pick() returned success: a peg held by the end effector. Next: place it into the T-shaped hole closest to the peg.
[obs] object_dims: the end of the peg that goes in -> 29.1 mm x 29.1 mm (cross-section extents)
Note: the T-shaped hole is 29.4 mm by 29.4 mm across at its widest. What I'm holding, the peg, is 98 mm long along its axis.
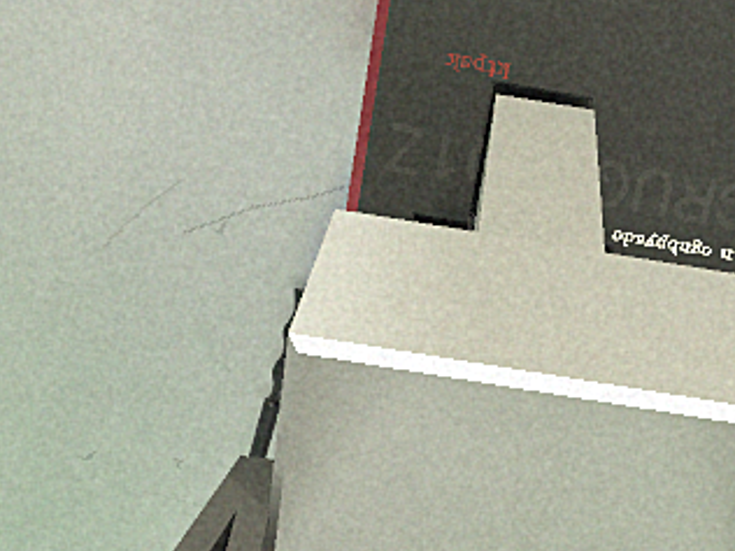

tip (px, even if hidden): (527, 200)
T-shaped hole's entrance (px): (522, 189)
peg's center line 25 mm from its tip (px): (523, 267)
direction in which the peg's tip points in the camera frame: [0.06, -0.44, 0.90]
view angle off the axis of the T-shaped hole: 19 degrees
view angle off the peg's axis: 19 degrees
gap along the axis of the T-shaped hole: 1.0 cm
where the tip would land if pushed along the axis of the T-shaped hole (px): (524, 178)
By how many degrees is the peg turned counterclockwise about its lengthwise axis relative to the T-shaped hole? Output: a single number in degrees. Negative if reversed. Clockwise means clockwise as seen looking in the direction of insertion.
+2
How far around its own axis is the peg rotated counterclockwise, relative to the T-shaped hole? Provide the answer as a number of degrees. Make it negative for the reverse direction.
+2
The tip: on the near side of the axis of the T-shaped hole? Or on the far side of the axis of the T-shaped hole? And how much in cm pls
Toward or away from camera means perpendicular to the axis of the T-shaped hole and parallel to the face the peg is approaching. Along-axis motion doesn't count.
0.2 cm to the near side
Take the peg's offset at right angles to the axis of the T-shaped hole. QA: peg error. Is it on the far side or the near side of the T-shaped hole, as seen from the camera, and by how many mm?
Near side, 2 mm
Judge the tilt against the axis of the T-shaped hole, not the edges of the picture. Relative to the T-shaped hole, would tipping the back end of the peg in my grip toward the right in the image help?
Yes
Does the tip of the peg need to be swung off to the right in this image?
No.
